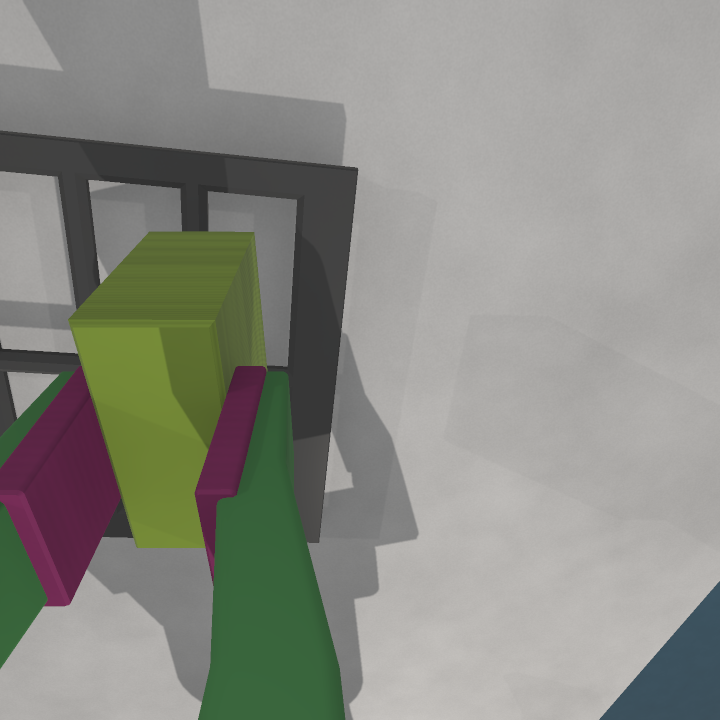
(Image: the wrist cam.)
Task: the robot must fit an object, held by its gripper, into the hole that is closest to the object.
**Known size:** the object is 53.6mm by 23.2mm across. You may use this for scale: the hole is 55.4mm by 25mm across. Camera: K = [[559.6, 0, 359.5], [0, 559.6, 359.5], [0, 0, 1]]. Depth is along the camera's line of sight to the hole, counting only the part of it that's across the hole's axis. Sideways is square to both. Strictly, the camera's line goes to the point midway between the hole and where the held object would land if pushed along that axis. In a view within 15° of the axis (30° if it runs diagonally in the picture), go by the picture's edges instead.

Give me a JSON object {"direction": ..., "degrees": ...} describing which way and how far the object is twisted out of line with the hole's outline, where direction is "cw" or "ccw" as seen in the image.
{"direction": "ccw", "degrees": 6}
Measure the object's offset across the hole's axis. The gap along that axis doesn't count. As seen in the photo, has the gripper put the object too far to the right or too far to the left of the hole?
It has put it too far to the left.
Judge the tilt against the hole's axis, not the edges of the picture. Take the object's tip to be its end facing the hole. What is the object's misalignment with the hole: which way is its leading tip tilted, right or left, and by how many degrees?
Right, 2 degrees
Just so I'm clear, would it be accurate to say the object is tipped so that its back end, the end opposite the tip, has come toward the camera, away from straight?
No
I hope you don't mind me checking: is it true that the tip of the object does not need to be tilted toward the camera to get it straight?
Yes
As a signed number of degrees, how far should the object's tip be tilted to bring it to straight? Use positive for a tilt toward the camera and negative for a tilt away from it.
-4°
